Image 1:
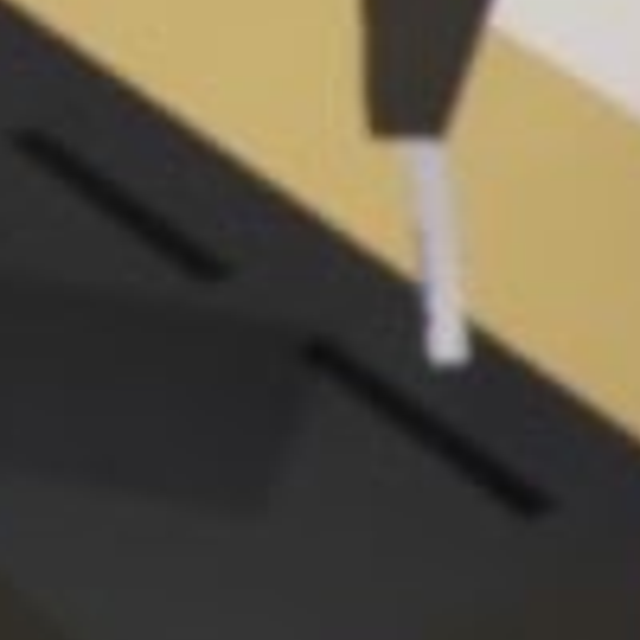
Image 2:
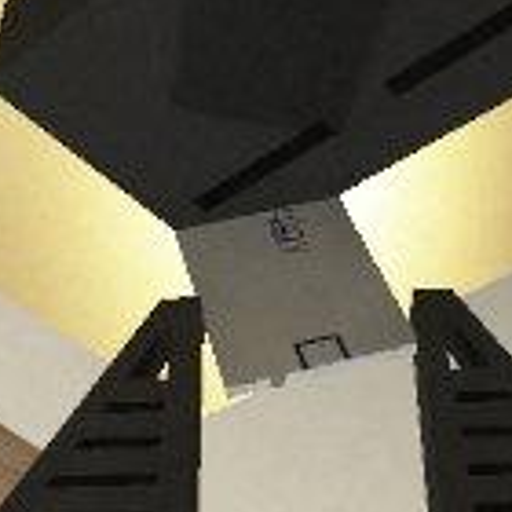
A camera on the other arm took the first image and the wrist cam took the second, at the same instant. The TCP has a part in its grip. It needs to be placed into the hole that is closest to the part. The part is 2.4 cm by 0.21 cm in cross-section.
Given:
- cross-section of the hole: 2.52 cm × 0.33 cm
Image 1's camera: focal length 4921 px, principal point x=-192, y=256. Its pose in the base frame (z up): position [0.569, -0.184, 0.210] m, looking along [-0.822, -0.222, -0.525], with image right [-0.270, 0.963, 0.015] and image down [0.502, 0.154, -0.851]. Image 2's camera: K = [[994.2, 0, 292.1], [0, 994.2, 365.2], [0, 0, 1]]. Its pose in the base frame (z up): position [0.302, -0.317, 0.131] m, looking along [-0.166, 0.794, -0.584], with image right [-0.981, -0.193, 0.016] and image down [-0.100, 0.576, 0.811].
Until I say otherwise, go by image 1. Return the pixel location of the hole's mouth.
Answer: x=423, y=426
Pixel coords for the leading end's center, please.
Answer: x=439, y=308
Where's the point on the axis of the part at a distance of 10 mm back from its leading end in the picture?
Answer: x=424, y=167
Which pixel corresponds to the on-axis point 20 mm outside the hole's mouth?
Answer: x=447, y=176
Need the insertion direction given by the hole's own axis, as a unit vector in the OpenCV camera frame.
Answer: [-0.01, 0.85, 0.52]
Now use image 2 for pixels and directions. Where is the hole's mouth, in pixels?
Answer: x=261, y=168
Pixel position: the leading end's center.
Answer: x=258, y=218
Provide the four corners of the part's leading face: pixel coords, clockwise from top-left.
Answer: x=174, y=230, x=339, y=195, x=339, y=207, x=176, y=242
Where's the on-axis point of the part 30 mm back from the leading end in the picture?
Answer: x=320, y=359
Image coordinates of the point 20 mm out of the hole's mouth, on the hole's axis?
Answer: x=261, y=271
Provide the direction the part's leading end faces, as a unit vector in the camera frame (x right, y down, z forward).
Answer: [-0.27, -0.67, 0.69]
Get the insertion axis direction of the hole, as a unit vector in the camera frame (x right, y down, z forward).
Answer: [-0.02, -0.81, 0.58]
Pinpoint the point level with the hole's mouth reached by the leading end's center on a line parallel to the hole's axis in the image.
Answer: x=258, y=170
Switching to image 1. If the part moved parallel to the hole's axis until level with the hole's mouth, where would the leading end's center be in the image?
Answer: x=428, y=429
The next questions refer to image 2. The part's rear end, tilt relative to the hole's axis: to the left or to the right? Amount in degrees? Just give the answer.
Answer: right, 15°
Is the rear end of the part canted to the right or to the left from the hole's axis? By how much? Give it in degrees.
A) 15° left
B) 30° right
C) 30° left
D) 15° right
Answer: D
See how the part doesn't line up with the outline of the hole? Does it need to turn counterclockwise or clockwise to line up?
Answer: counterclockwise
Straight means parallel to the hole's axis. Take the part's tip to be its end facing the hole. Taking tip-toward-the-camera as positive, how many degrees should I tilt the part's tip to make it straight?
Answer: 11 degrees
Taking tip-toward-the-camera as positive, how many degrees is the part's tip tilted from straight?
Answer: -11 degrees
